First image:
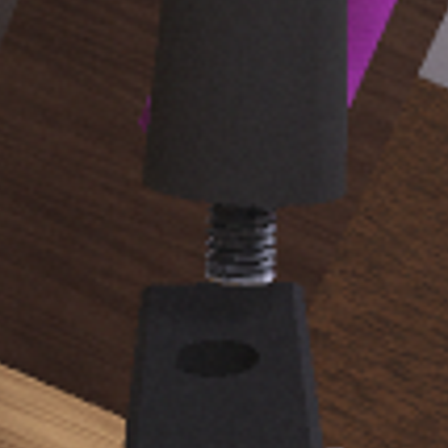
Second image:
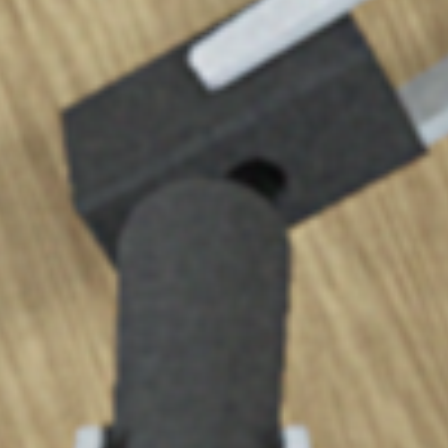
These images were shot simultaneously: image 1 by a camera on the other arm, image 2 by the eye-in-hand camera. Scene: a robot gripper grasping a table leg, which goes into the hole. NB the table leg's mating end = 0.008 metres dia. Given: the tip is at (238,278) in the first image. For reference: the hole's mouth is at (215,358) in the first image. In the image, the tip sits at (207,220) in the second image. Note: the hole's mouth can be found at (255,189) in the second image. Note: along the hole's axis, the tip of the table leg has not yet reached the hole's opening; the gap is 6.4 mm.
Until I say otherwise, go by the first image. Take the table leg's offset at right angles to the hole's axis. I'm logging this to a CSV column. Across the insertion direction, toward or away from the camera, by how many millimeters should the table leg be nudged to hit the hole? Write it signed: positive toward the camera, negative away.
7.0

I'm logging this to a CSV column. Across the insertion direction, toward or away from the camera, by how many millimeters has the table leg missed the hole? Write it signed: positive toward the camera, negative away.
-7.0

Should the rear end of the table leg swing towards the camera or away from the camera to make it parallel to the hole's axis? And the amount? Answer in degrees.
7.7 deg towards

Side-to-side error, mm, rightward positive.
2.7 mm

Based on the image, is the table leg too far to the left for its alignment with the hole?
No

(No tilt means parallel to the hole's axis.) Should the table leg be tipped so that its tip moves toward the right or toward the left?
Its tip should move toward the right.

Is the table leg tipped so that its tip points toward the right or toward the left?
Its tip points toward the left.
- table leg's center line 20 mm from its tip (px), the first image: (249,101)
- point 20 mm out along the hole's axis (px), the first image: (212,183)
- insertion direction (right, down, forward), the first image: [0.01, 0.97, 0.26]
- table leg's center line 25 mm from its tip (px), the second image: (202,314)
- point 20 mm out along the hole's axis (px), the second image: (279,258)
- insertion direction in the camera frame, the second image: [-0.14, -0.36, 0.92]
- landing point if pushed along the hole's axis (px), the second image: (201,198)
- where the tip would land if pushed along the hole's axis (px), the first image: (239,331)

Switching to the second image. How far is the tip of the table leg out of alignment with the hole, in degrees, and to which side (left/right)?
8.4 degrees, right

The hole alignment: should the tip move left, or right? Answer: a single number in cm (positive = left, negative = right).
-0.74

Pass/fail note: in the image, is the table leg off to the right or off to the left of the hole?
Off to the left
